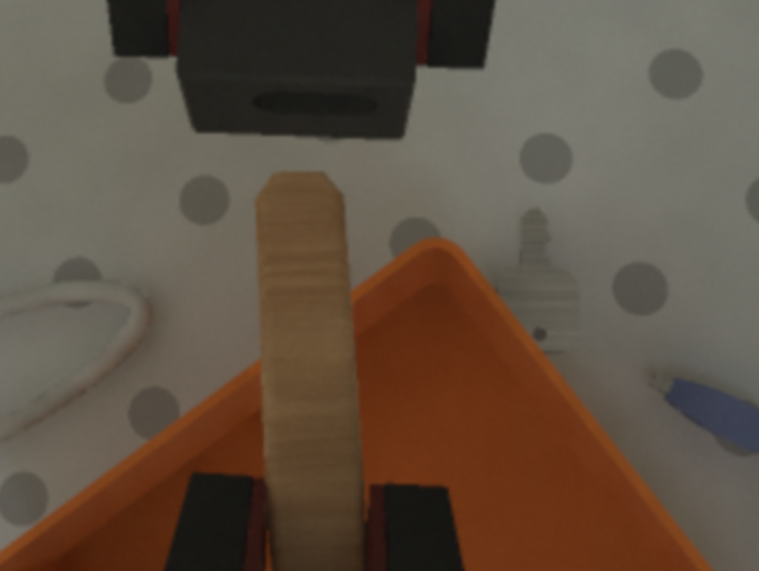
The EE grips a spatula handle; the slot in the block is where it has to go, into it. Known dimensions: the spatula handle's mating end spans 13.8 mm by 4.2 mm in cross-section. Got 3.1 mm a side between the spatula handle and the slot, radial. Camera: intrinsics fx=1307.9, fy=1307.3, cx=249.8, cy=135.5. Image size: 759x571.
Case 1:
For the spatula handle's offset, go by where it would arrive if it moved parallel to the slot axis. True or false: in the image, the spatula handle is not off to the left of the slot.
False
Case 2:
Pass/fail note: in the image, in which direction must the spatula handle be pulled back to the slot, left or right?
Right
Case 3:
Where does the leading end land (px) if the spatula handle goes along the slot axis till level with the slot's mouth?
(301, 102)
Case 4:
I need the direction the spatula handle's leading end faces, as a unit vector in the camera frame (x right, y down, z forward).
[-0.03, -0.91, 0.41]
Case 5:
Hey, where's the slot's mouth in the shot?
(315, 104)
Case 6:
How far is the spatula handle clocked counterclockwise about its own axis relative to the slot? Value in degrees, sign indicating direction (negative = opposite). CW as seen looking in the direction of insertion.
-3
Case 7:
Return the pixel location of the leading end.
(298, 174)
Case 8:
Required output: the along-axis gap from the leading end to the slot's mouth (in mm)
11.9
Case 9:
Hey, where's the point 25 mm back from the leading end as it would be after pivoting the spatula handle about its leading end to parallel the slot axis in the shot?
(290, 335)
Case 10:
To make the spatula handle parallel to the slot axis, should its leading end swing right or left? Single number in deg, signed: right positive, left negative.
+5
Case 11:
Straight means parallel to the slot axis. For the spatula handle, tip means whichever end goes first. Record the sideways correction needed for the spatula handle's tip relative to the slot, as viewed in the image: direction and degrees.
Right, 5°
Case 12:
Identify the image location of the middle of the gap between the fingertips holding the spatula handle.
(317, 524)
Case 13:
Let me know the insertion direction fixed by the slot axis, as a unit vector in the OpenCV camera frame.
[0.06, -0.95, 0.31]
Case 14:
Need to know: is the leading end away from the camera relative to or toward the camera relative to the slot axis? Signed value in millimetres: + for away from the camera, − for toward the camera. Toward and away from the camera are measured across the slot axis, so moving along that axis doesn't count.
-0.7
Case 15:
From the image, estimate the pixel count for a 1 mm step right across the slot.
6.3
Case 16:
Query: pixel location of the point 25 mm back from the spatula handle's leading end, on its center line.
(306, 331)
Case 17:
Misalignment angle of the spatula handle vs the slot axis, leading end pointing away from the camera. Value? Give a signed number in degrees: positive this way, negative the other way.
+6
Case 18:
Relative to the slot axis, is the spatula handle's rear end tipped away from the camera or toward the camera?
Toward
